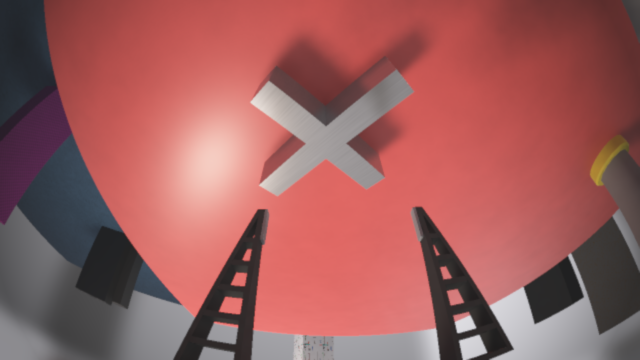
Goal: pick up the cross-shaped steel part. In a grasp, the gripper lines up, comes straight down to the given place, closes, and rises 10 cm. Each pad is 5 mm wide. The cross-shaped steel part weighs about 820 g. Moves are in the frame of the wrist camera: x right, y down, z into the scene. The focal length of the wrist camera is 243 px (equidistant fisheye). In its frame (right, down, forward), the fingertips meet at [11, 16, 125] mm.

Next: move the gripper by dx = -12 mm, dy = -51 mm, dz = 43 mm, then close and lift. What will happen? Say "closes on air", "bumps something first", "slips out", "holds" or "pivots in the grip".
holds

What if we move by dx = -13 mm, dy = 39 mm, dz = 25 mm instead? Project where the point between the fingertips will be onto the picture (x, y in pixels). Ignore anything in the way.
[316, 266]

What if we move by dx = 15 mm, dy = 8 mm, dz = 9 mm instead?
[366, 222]
